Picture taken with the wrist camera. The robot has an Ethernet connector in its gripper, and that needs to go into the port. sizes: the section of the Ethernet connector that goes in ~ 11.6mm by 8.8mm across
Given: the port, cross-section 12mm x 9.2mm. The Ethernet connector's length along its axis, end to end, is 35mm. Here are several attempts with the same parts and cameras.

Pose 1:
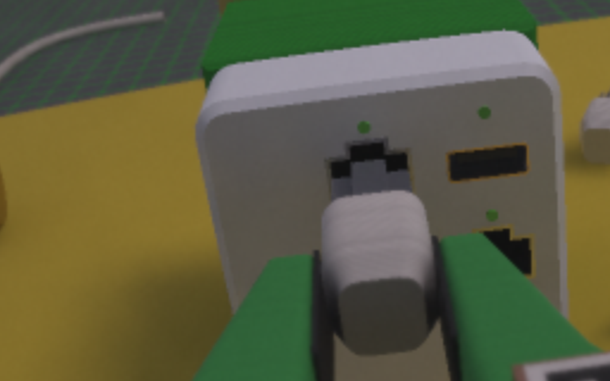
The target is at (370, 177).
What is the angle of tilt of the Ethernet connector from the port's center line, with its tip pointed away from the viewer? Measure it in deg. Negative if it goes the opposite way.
0

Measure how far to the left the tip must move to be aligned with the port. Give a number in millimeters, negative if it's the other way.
0.0

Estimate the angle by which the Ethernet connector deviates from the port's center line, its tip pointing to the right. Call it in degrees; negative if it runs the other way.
0
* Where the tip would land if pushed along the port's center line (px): (370, 177)
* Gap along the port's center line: 6.1 mm

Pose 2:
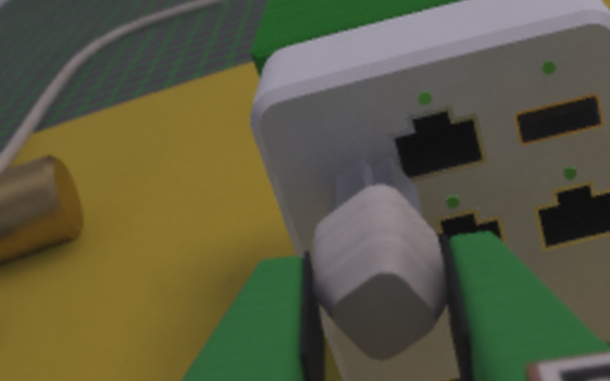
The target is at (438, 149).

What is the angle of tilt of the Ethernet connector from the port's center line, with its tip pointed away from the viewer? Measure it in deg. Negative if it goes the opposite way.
2

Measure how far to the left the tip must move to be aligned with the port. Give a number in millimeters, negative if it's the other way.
-10.4

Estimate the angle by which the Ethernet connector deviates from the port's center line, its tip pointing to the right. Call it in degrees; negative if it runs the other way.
-2
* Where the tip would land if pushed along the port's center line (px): (372, 189)
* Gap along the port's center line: 1.5 mm

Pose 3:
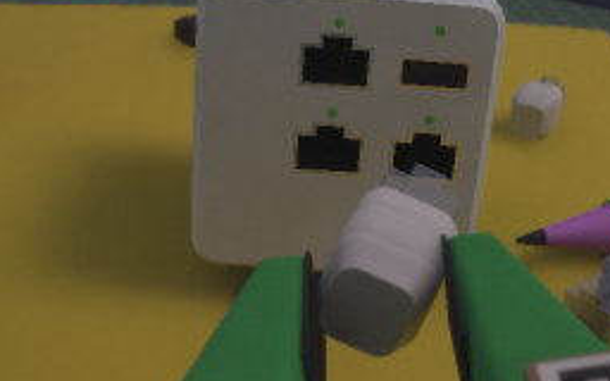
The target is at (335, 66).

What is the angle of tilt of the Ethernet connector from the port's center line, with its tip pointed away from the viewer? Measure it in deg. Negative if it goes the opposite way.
4

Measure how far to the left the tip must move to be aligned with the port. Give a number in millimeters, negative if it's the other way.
11.3

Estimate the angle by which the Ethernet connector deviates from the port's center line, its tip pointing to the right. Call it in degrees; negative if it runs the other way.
15
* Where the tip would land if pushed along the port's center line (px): (401, 108)
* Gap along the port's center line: 40.0 mm

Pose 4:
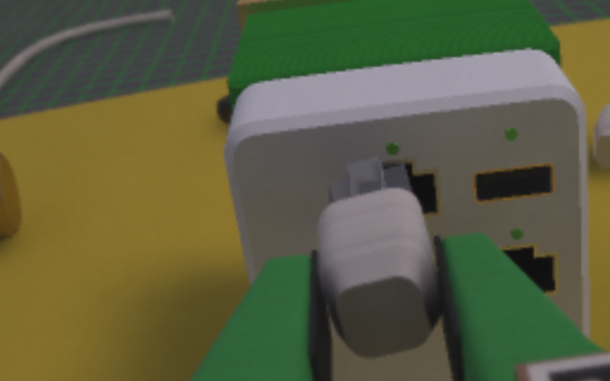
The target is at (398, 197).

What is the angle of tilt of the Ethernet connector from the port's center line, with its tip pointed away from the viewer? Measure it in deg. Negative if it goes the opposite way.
0

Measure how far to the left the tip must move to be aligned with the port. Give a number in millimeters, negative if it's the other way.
-3.9

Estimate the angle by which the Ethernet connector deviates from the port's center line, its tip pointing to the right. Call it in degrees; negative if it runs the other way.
0
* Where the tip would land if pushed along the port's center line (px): (370, 175)
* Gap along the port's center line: 6.1 mm

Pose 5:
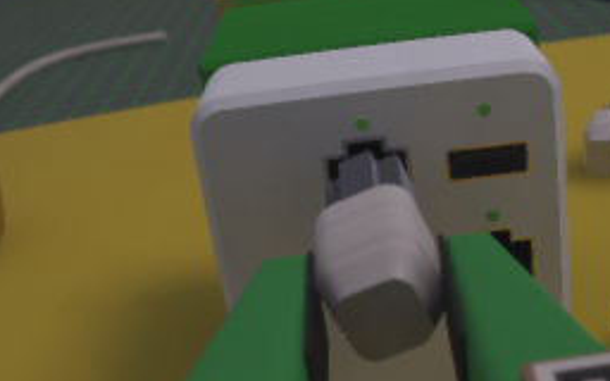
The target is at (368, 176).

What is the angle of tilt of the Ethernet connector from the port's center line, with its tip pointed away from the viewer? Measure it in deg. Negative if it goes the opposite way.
-5

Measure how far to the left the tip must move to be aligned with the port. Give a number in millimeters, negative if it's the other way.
0.0

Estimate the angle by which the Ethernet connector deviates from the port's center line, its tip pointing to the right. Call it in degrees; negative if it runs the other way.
-1
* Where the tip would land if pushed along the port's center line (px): (368, 176)
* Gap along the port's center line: 3.9 mm

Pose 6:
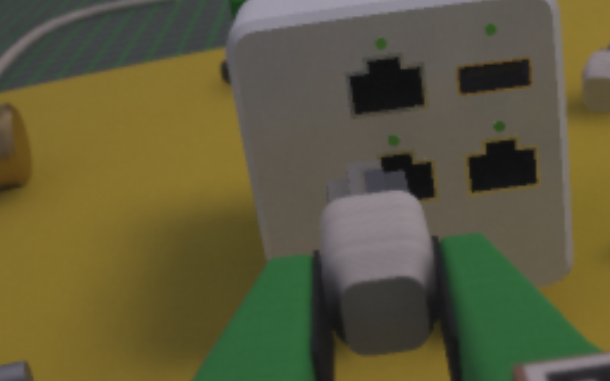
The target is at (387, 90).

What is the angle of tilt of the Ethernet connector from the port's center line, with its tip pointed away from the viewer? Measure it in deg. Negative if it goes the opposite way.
0

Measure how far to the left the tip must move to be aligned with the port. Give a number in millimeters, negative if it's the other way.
-5.0

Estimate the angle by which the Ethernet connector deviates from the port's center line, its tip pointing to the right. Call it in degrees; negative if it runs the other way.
-1
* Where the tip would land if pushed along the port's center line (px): (362, 136)
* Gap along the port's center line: 23.8 mm
